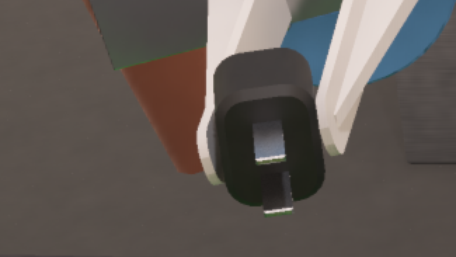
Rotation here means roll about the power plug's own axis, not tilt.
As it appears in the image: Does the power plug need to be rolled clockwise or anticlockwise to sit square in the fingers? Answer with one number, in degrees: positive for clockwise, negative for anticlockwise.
-11

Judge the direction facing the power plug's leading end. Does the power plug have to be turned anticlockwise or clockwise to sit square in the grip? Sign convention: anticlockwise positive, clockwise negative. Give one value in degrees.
11
